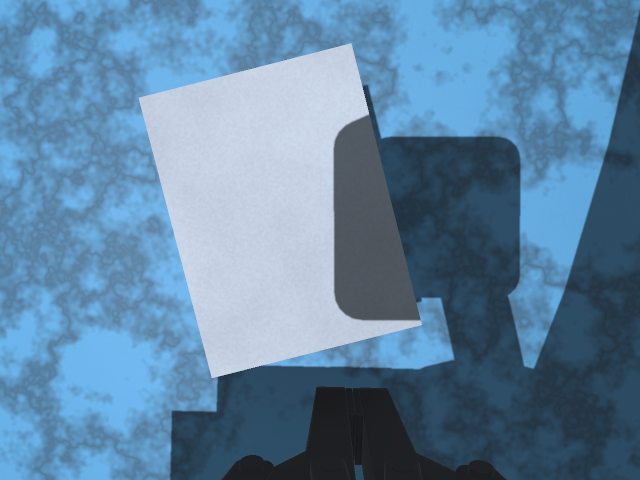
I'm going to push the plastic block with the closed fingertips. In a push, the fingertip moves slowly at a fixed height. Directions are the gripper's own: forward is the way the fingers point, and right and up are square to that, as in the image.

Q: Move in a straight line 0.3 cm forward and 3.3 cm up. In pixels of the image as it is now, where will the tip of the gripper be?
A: (355, 289)

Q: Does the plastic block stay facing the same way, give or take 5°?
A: No

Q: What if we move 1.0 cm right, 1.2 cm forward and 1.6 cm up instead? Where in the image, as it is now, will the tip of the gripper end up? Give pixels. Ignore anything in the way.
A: (386, 341)

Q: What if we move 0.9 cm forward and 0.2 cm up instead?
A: (349, 392)

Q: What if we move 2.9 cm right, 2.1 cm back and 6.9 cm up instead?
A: (500, 157)

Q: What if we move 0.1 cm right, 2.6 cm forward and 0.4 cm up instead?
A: (349, 363)
